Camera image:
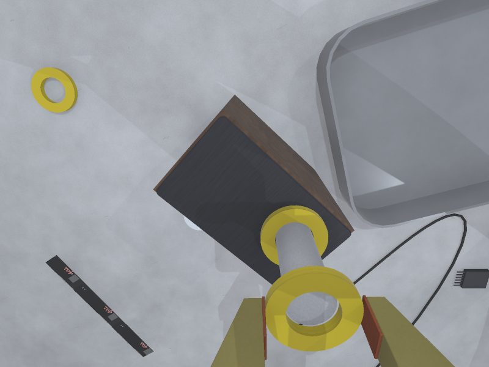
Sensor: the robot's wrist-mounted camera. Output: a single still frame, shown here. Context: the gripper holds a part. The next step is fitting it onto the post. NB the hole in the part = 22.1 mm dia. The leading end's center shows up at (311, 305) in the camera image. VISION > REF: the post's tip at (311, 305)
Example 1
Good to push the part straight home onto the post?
Yes. It's lined up and straight, so guide it straight on.
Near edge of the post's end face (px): (305, 284)
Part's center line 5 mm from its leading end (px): (313, 314)
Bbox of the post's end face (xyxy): [285, 283, 337, 325]
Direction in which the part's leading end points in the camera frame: [0.02, -0.34, 0.94]
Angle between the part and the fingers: 5 degrees
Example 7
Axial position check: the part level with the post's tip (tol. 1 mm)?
Yes
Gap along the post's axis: 0.2 mm
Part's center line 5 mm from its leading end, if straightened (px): (313, 314)
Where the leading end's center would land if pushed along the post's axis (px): (311, 305)
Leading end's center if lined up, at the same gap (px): (311, 305)
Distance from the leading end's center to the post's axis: 0.2 mm
